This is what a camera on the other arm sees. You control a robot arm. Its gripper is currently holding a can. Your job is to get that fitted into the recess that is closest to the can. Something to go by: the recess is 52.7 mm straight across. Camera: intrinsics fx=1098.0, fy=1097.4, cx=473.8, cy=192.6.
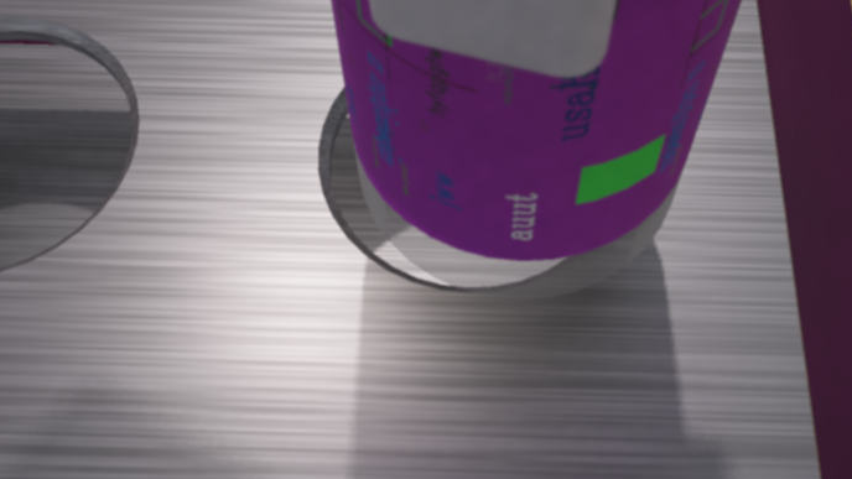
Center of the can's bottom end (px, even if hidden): [517, 159]
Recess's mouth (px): [472, 151]
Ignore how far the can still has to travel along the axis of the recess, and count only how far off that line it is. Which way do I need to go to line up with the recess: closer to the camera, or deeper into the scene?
Deeper into the scene.
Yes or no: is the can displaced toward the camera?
Yes
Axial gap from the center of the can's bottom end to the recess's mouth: 19 mm
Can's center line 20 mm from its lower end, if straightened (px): [523, 88]
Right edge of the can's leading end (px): [662, 166]
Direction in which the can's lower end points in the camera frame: [-0.01, 0.50, 0.87]
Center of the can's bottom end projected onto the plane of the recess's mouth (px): [512, 214]
